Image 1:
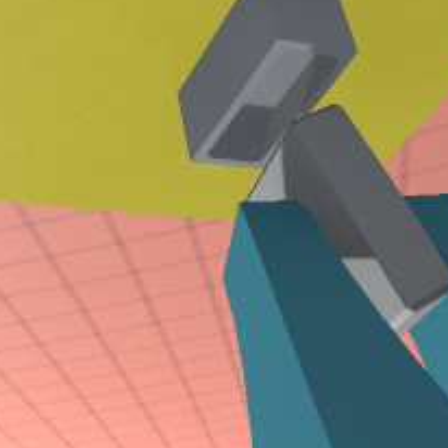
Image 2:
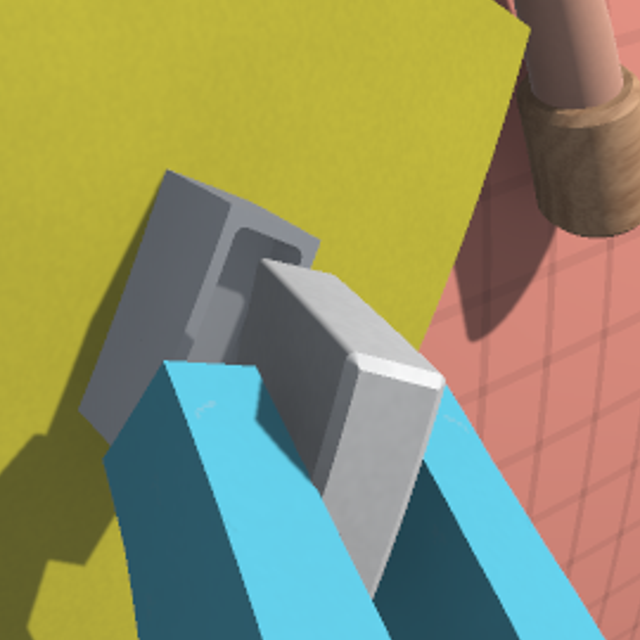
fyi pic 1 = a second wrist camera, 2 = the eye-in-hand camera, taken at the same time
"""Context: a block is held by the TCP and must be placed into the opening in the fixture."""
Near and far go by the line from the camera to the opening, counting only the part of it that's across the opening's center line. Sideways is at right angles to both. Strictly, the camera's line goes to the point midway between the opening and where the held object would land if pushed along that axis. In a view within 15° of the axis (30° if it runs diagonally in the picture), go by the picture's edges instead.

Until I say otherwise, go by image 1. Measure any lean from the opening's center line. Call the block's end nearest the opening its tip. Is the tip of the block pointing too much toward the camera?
Yes

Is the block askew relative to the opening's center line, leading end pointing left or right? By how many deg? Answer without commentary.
18.4 deg left

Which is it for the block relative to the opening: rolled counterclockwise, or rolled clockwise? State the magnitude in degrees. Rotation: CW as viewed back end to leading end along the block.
10.6 deg counterclockwise

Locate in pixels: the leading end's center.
(284, 158)

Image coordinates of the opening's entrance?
(270, 110)

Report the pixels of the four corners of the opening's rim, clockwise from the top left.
(282, 48), (342, 57), (259, 162), (204, 157)

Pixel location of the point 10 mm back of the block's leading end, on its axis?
(333, 236)

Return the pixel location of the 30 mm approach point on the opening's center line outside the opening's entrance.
(327, 368)

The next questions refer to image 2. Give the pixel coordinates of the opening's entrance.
(227, 353)

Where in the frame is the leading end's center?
(269, 387)

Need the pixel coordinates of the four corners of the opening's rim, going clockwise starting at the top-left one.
(238, 224), (305, 250), (213, 470), (146, 454)

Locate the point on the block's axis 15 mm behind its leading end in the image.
(322, 472)

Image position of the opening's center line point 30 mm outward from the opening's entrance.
(470, 569)

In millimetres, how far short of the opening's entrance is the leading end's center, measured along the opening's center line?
6.3 mm

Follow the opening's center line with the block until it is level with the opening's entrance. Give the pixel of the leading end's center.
(226, 352)

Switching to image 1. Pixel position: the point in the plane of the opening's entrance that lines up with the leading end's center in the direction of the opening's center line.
(272, 110)

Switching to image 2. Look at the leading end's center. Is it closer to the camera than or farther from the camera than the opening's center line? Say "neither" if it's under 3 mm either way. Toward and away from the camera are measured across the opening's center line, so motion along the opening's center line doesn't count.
neither
